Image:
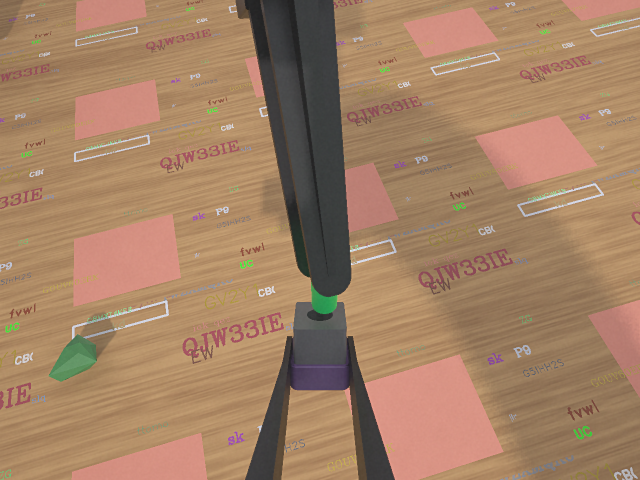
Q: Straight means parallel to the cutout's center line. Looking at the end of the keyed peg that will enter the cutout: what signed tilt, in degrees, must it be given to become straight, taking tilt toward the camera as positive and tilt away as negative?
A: 26°

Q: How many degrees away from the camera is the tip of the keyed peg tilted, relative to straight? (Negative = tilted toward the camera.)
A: 26°

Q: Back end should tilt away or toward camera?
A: away

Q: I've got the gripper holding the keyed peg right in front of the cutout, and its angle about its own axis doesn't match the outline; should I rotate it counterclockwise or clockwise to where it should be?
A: Rotate it 40° clockwise.

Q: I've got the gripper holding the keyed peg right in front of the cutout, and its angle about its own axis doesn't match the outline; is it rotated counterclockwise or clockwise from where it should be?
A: It's rotated 40° counterclockwise from where it should be.

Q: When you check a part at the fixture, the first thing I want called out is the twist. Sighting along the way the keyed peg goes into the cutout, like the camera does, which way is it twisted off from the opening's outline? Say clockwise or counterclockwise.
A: counterclockwise

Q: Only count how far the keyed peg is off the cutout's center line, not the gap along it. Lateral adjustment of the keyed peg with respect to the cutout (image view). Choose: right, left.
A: Left

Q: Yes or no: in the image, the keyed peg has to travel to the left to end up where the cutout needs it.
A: Yes
